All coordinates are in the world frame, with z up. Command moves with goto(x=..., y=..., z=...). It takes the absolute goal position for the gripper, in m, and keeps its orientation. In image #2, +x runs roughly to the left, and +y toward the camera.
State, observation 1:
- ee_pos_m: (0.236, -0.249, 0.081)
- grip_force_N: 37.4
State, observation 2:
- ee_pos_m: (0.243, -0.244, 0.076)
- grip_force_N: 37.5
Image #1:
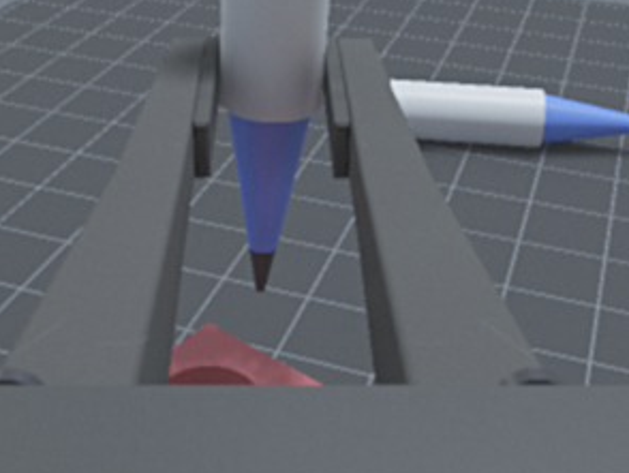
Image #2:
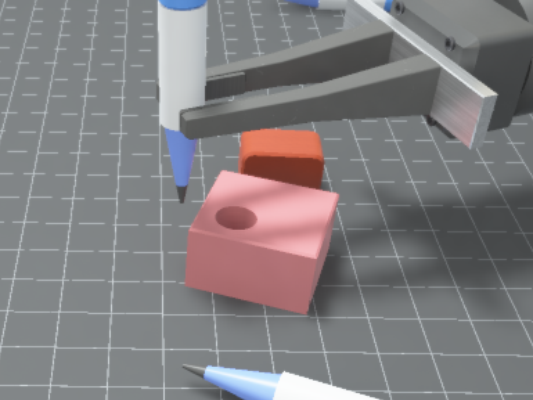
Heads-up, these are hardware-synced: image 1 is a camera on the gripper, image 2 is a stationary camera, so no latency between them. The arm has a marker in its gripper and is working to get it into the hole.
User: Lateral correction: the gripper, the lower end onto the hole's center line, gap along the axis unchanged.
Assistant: goto(x=0.221, y=-0.245, z=0.076)

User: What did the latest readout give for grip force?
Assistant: 37.5 N

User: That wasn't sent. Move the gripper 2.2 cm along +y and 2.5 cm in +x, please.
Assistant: goto(x=0.268, y=-0.222, z=0.076)
